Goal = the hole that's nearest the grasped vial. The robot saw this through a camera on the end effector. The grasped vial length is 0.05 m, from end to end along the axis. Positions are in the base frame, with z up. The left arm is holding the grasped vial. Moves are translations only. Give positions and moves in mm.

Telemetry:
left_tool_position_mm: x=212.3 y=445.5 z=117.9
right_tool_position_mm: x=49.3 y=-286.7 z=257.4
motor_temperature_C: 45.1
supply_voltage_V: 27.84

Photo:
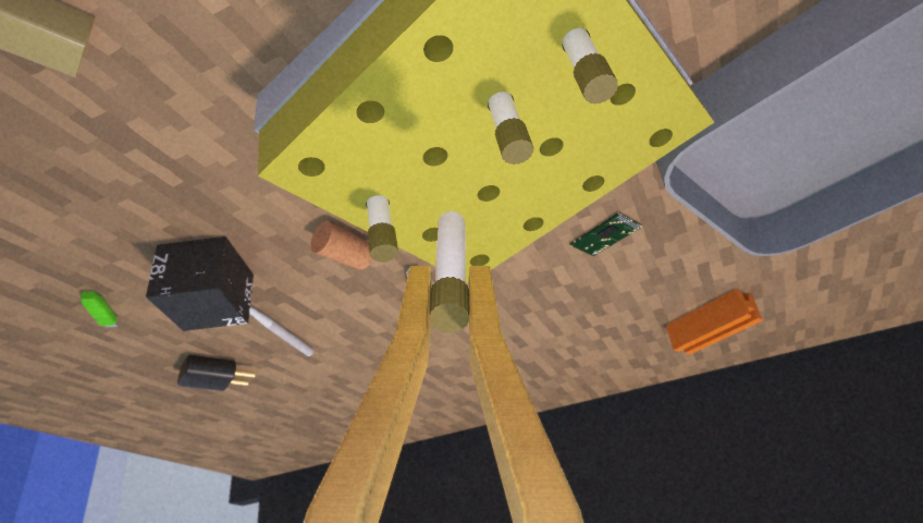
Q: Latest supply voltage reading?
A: 27.84 V
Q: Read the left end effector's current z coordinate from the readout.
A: 117.9 mm
